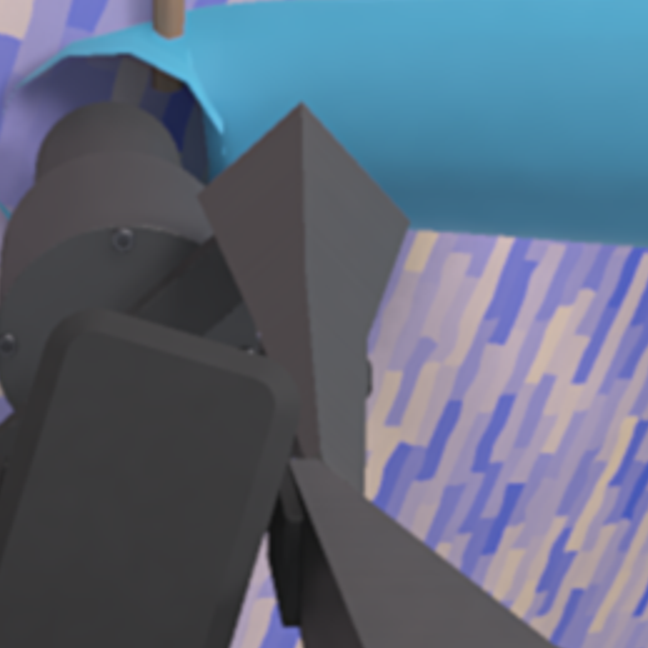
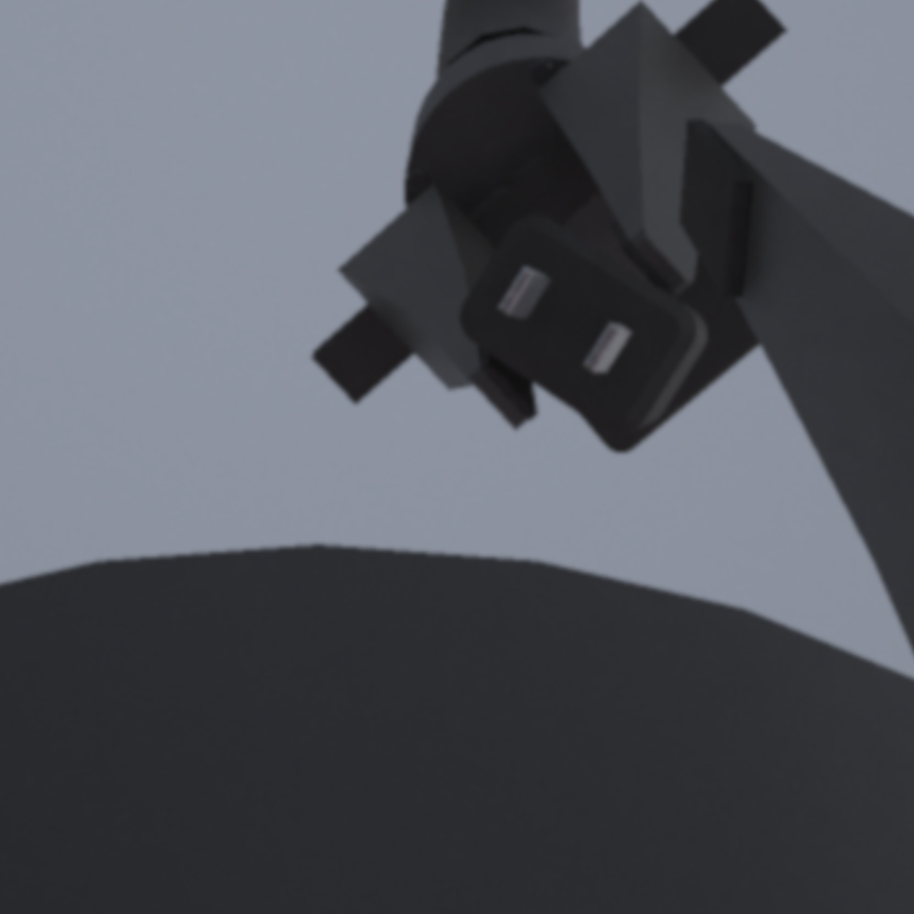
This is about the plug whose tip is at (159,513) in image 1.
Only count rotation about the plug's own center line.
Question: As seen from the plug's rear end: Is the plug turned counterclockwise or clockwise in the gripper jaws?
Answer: clockwise
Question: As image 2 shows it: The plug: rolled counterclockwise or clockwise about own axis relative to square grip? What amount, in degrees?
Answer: 17 degrees counterclockwise
